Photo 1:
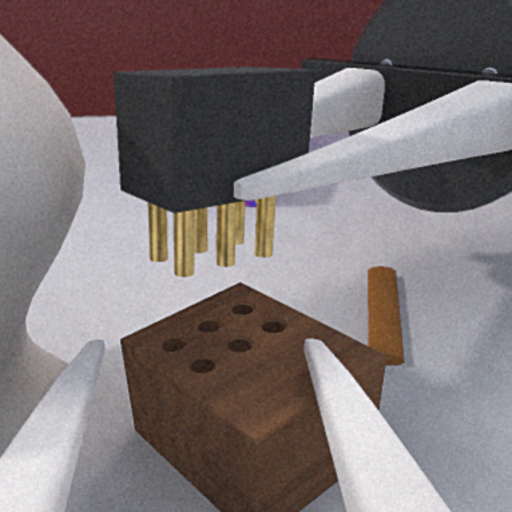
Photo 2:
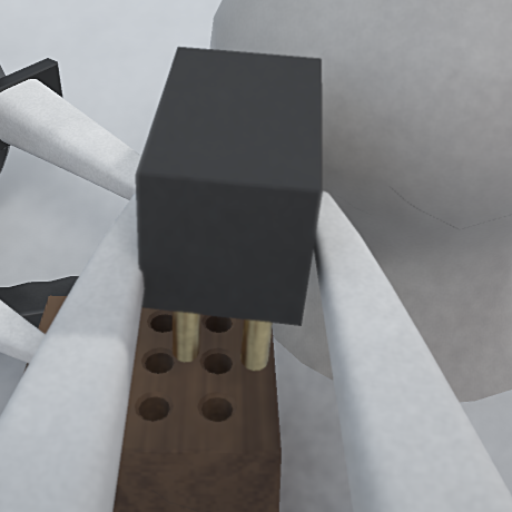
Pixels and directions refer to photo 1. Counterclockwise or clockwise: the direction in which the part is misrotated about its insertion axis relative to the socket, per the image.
clockwise
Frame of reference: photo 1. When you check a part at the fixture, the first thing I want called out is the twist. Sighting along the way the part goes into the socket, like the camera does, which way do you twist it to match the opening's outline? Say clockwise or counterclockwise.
counterclockwise
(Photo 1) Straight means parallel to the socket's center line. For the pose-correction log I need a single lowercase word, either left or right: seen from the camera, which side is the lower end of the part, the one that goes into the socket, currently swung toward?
left
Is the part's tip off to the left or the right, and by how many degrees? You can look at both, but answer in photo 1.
The left, 4°
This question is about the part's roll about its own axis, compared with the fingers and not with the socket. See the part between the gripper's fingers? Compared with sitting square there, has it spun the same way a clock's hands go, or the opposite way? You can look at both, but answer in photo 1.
It has spun the same way as a clock's hands, by 6°.
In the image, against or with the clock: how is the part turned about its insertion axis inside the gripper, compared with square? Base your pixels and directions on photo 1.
with the clock
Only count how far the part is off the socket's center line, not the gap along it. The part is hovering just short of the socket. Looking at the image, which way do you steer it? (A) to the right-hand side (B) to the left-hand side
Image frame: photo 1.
A
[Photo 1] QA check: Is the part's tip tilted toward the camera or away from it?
The tip is tilted 7° toward the camera.
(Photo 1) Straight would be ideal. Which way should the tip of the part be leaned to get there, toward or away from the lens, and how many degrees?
Away from the lens, 7°
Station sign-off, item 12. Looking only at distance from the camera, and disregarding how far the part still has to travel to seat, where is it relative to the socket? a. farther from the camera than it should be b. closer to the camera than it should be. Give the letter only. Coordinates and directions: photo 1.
a
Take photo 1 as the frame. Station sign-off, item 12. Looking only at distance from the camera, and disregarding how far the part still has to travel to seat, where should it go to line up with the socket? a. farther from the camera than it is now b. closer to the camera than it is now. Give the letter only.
b
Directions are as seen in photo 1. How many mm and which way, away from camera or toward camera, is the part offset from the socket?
8.5 mm away from the camera.
